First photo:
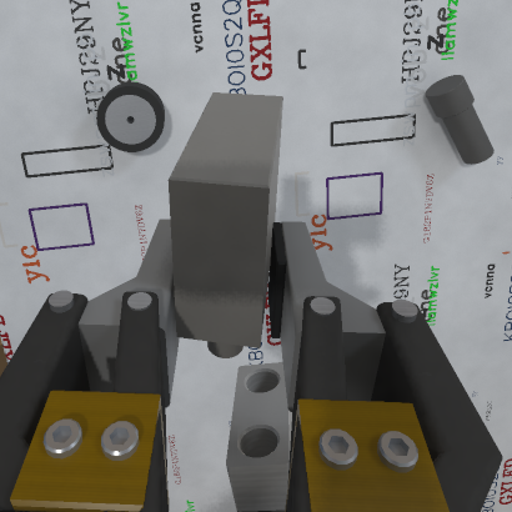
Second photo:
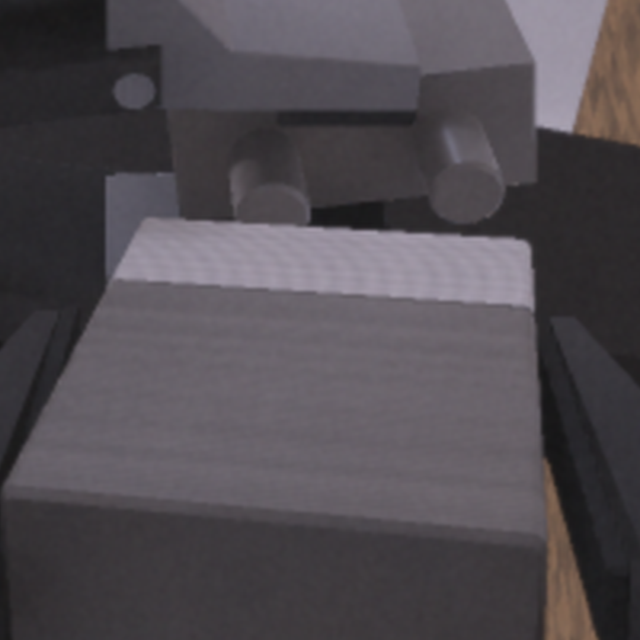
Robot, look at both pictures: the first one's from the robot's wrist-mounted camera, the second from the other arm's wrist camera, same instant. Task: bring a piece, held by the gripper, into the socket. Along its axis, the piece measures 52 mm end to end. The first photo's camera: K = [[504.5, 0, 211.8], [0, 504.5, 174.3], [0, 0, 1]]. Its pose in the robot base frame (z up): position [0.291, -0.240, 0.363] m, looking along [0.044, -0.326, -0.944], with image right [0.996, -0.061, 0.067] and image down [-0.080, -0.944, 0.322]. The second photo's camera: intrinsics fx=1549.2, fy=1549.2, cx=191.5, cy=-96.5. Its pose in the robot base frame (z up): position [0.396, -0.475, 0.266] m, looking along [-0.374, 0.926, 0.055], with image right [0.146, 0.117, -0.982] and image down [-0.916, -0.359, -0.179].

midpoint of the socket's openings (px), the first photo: (260, 407)
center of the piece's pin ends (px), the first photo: (232, 311)
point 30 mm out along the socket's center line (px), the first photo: (239, 310)
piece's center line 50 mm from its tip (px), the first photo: (235, 139)
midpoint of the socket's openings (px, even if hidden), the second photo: (330, 300)
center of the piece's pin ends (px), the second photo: (370, 207)
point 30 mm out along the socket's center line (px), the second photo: (356, 182)
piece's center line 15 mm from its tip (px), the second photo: (352, 135)
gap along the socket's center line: 28.9 mm
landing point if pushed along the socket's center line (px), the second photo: (349, 325)
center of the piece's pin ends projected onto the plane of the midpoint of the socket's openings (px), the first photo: (251, 404)
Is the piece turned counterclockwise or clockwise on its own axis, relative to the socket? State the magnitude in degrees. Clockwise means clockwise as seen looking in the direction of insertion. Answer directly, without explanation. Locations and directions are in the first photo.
clockwise, 3.7 degrees
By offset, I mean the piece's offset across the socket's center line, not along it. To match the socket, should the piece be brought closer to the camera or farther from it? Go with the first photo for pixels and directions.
Closer
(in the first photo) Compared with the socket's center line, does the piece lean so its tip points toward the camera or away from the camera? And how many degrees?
away, 15.6 degrees
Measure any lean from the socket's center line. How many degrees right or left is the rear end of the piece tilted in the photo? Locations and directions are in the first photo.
9.9° right.
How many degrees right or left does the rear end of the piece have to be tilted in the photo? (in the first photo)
9.9° left.
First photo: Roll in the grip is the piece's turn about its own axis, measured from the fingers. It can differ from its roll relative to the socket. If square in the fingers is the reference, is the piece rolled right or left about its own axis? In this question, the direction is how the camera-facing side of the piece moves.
left
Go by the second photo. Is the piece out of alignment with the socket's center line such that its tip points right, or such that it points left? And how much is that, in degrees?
right, 15.2 degrees
